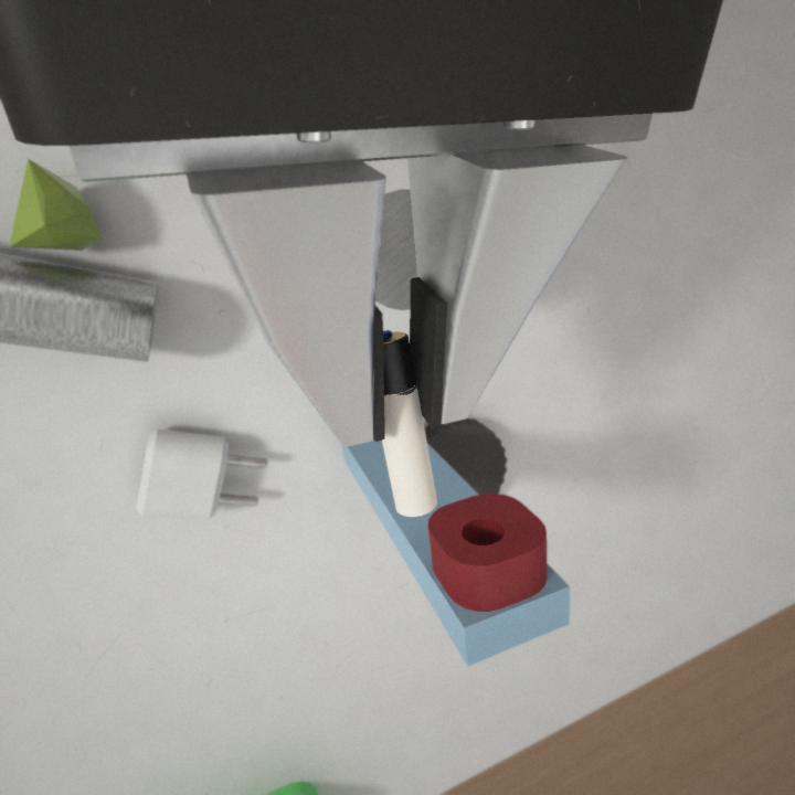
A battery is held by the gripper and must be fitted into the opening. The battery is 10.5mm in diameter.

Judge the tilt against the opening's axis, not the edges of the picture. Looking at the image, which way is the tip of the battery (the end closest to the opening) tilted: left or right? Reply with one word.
right
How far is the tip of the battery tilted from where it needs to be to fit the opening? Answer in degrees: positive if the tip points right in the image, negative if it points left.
+3°
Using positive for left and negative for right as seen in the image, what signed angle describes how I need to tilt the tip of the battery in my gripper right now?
3°
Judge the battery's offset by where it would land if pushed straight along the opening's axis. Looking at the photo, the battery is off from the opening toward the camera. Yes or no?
Yes
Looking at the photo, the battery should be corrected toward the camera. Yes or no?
No
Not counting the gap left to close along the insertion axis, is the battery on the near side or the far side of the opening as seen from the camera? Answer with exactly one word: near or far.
near
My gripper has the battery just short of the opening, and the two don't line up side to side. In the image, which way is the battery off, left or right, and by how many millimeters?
Left, 16.8 mm
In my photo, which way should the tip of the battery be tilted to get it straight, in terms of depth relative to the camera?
Away from the camera
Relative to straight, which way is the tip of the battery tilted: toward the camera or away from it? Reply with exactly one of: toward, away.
toward
